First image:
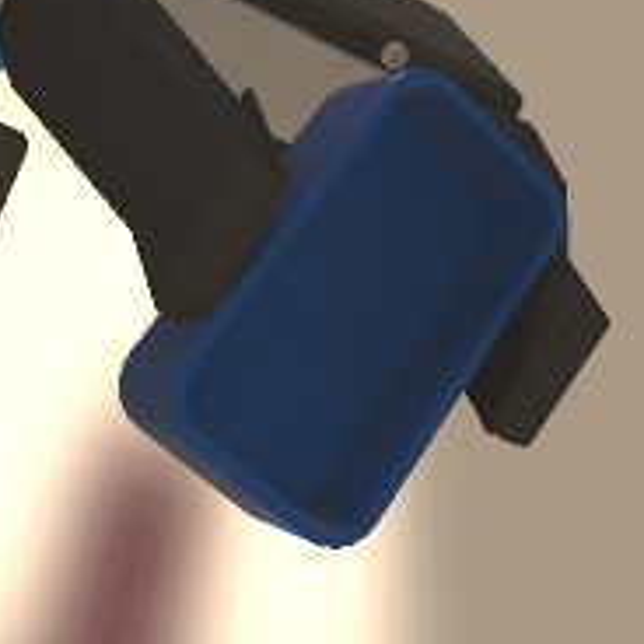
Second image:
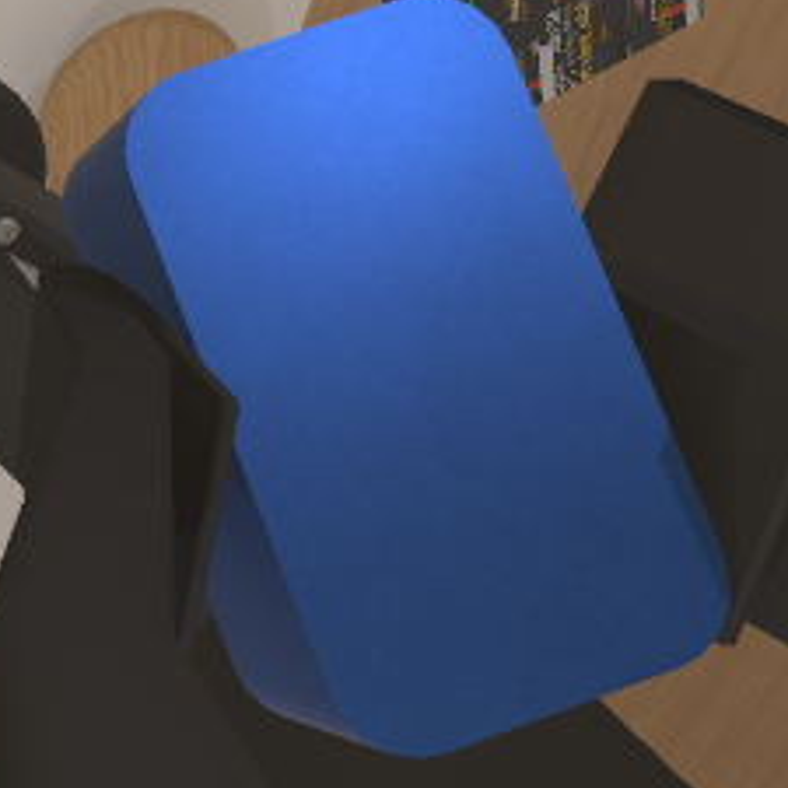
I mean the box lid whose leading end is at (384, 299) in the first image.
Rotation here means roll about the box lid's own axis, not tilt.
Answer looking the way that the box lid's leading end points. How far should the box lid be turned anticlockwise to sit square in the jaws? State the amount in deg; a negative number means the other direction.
-18.4
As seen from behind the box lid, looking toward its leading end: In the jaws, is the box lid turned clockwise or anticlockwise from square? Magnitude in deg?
anticlockwise, 18.4 deg
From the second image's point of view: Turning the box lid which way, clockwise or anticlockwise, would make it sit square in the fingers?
clockwise
